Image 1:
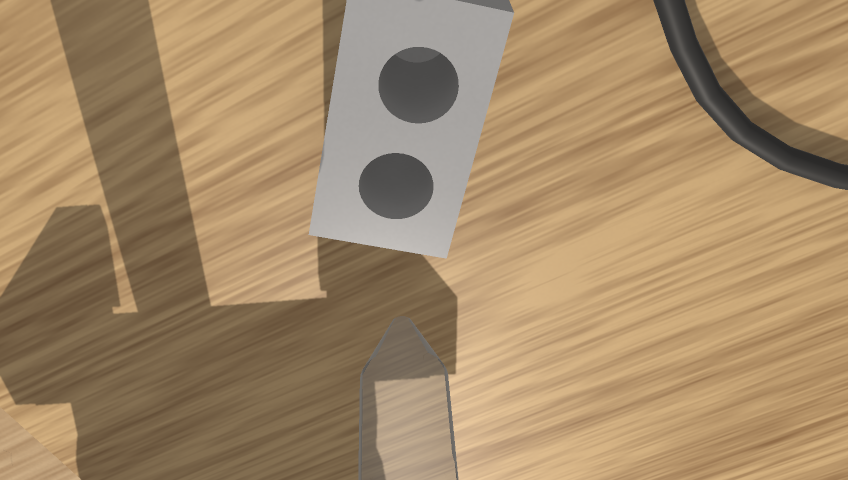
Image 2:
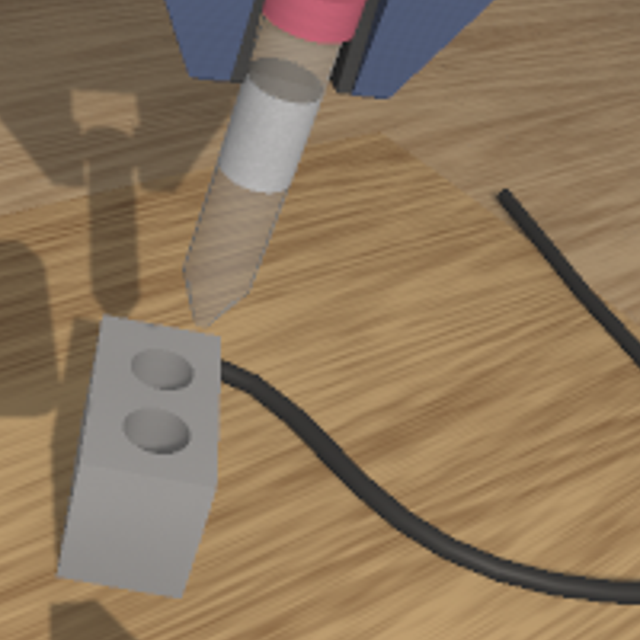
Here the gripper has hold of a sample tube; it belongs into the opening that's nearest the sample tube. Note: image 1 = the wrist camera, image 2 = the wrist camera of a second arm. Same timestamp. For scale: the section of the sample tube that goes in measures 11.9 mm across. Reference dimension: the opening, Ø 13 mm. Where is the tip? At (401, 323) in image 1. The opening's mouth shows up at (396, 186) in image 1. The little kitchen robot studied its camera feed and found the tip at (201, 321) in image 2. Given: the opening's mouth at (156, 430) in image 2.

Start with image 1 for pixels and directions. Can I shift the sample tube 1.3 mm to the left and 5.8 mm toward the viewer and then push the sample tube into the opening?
Not yet. Tilt the sample tube's rear end 2 deg to the left and 7 deg toward the viewer, pivoting on its tip. Then make that move, and push it straight in.
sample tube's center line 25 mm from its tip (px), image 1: (408, 470)
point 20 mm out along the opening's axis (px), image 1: (394, 248)
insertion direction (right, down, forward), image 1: [-0.02, -0.53, 0.85]
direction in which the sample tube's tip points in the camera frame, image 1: [-0.05, -0.62, 0.78]
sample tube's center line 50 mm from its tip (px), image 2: (285, 79)
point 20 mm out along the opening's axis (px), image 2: (177, 348)
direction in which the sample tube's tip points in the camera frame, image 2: [-0.15, 0.66, 0.74]
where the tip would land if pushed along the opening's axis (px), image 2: (167, 452)
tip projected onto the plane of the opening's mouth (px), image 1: (403, 216)
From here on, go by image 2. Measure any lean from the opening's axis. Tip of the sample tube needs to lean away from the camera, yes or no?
No
